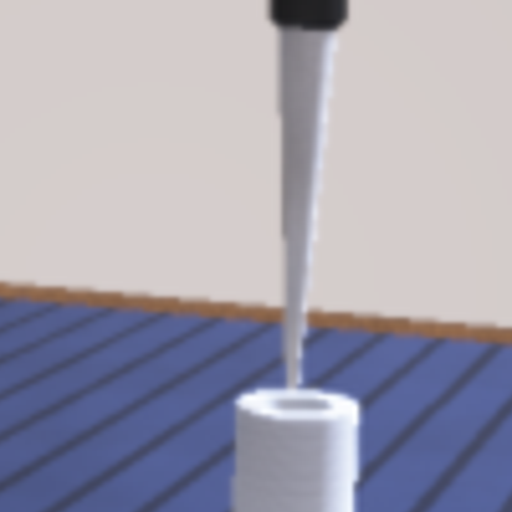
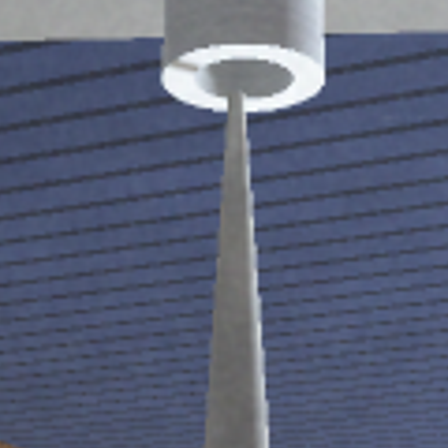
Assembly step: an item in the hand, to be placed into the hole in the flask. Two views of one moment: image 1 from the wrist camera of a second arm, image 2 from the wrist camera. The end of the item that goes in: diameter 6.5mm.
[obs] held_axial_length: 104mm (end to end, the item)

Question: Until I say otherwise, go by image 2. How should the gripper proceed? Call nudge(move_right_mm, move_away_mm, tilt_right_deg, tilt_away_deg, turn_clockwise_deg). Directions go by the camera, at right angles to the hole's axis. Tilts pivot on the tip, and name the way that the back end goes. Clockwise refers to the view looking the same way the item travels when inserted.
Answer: nudge(0.6, 0.4, 0, 0, 0)
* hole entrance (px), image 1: (297, 404)
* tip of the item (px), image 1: (291, 391)
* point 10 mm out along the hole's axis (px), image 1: (300, 318)
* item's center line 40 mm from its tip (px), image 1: (306, 41)
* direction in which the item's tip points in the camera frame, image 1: [-0.03, 0.98, 0.18]
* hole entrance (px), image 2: (243, 79)
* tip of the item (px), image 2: (236, 93)
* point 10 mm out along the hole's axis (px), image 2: (243, 192)
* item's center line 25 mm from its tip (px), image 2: (236, 402)
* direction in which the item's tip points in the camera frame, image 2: [-0.02, -0.85, 0.53]
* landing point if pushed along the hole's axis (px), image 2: (236, 77)
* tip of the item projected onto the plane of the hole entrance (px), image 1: (291, 404)
